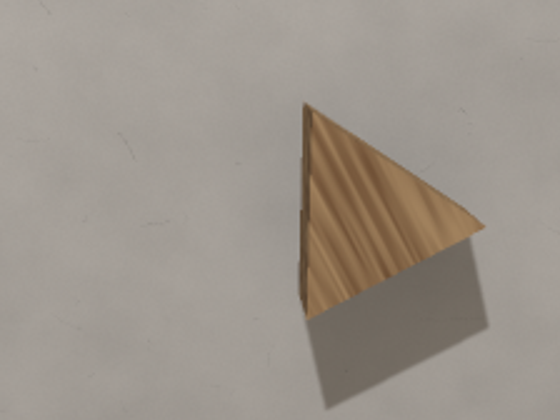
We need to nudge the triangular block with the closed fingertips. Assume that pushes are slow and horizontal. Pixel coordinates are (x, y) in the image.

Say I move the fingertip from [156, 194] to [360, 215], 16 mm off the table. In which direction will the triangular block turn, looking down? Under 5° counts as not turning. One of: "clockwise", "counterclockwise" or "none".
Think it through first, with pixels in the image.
In the image, it goes mostly right.
The center of mass is at [362, 211].
The push's line passes through the center of mass.
Pushing right, through the center of mass, slides it with almost no turn.
Answer: none
